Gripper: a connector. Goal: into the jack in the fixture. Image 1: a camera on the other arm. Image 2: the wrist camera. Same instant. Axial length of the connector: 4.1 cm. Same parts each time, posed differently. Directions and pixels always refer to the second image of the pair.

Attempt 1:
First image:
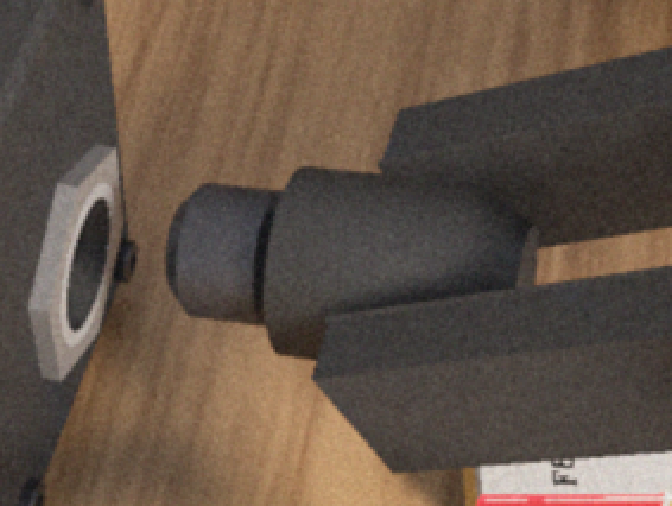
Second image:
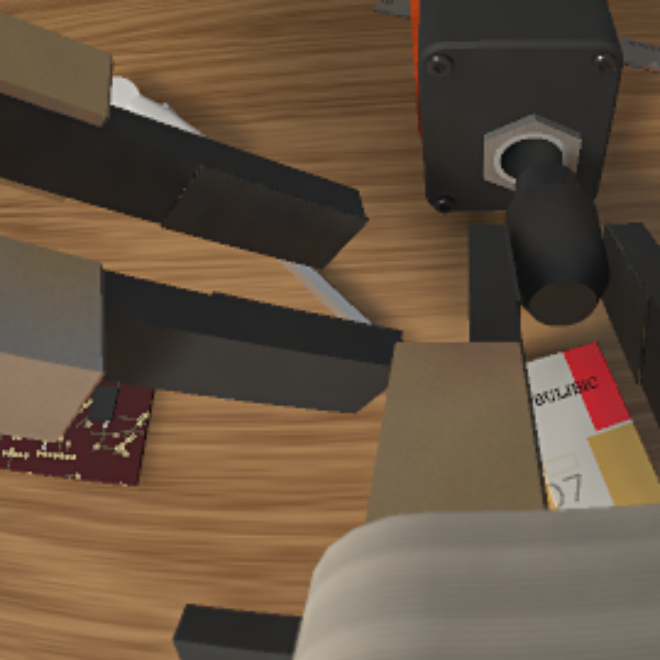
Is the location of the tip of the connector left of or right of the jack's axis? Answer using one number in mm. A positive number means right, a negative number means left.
2.9
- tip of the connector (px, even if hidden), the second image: (545, 181)
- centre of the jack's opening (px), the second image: (531, 160)

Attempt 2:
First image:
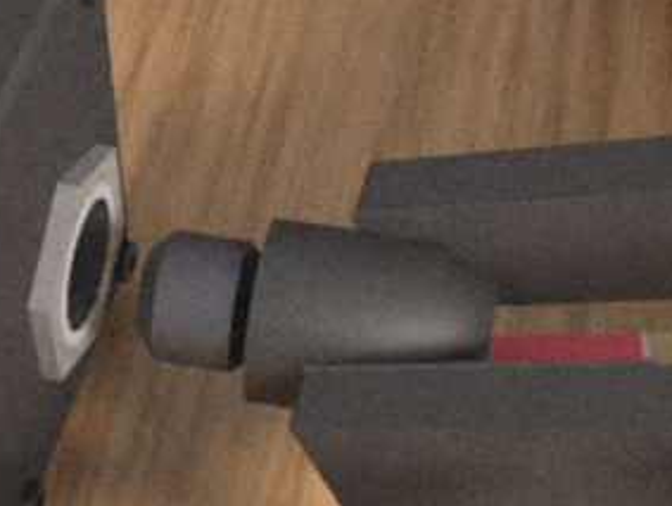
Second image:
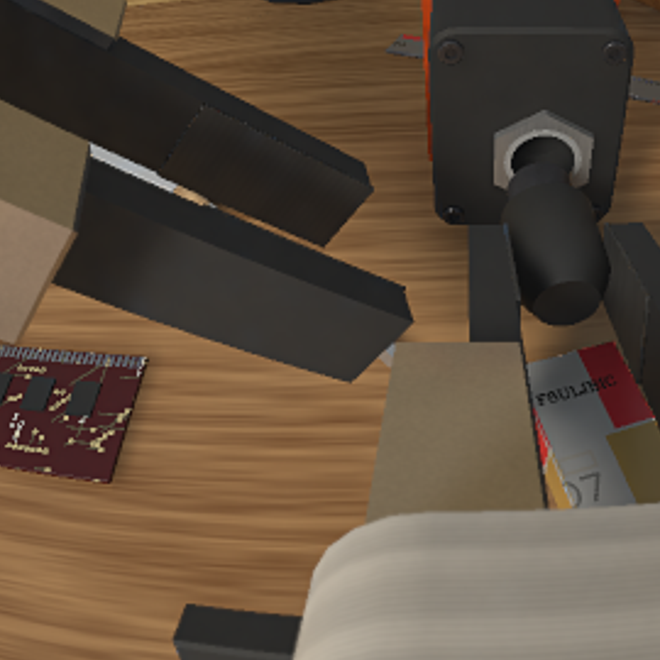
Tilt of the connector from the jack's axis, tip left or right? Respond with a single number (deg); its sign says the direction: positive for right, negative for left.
-4.1
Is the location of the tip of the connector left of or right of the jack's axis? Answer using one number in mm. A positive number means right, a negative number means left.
-2.1
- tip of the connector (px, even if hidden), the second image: (537, 181)
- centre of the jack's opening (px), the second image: (542, 161)

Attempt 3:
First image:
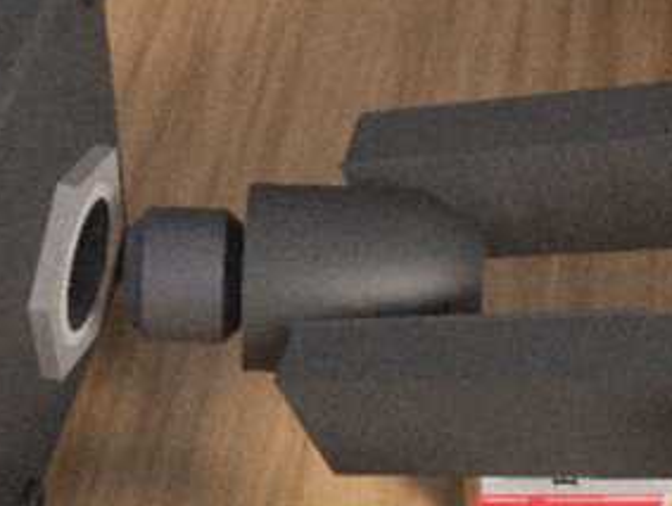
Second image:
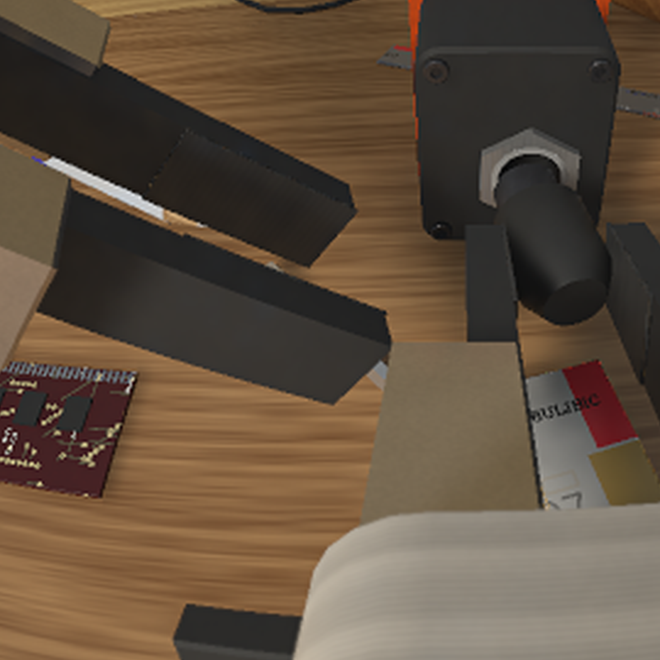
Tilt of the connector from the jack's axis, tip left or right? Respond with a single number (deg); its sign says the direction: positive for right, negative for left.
-12.3
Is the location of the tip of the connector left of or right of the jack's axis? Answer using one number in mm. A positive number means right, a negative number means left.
-2.0
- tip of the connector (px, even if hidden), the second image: (522, 183)
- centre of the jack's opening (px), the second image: (529, 179)

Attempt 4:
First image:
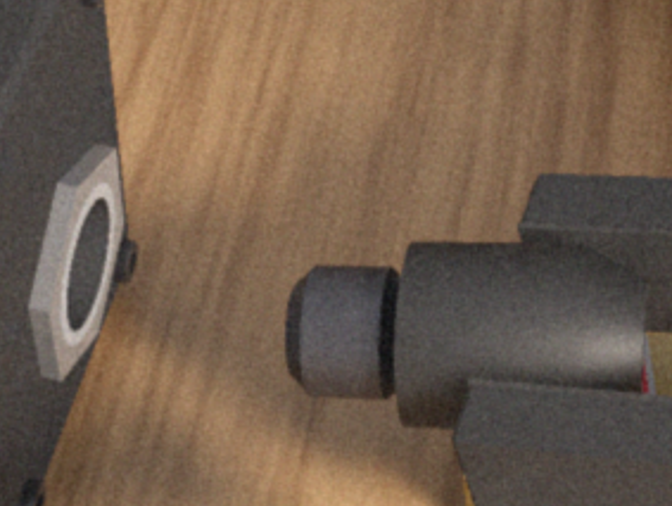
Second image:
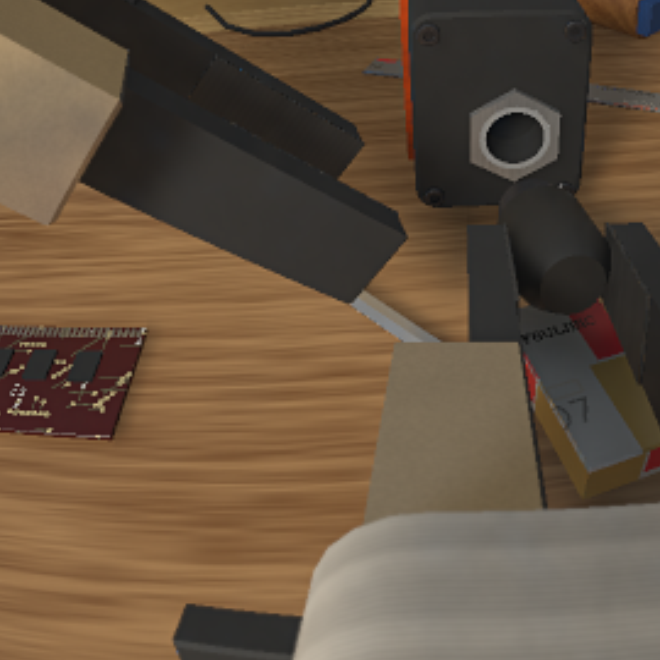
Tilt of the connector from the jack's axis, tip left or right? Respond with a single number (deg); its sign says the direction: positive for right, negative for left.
-7.7
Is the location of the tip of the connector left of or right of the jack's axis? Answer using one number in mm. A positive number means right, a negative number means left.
-1.0
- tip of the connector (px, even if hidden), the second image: (527, 203)
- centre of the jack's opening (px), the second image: (515, 138)

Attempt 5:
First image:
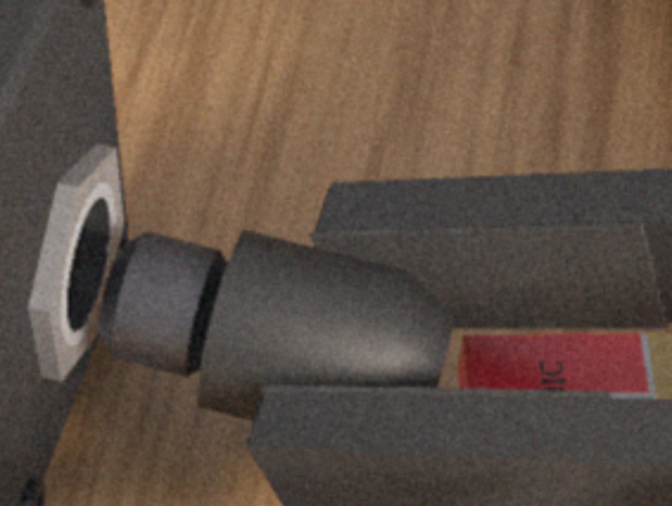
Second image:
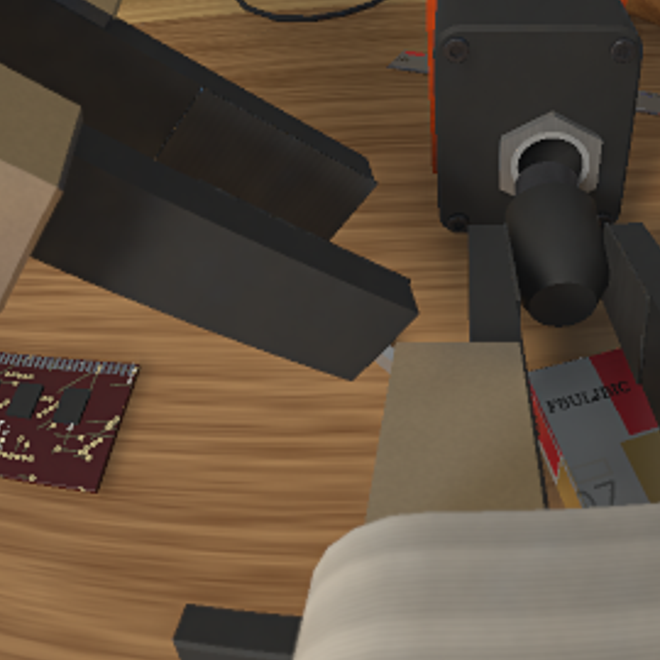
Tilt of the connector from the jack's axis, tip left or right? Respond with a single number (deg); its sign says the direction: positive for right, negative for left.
0.8
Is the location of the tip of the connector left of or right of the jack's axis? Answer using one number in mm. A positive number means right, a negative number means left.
-1.8
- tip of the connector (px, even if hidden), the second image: (545, 180)
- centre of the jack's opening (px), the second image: (550, 165)

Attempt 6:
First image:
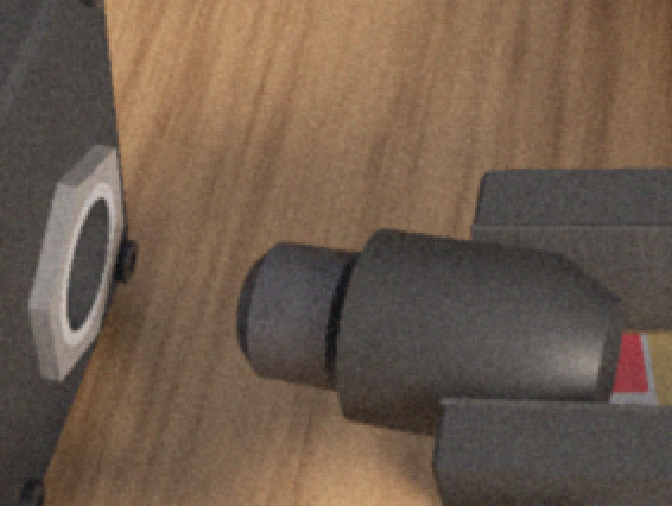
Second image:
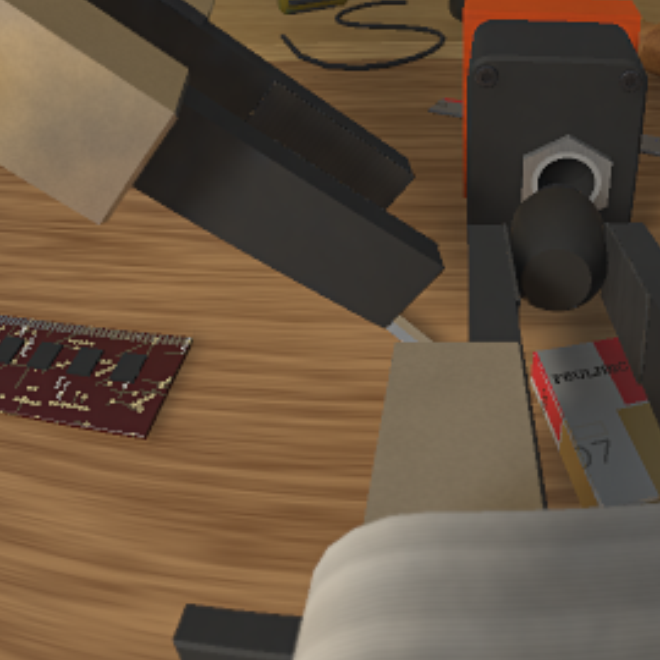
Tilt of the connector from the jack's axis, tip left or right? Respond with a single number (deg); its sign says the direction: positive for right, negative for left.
2.2
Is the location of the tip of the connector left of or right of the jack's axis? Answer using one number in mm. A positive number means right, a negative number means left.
-3.2
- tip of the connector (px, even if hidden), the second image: (557, 209)
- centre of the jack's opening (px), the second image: (566, 183)
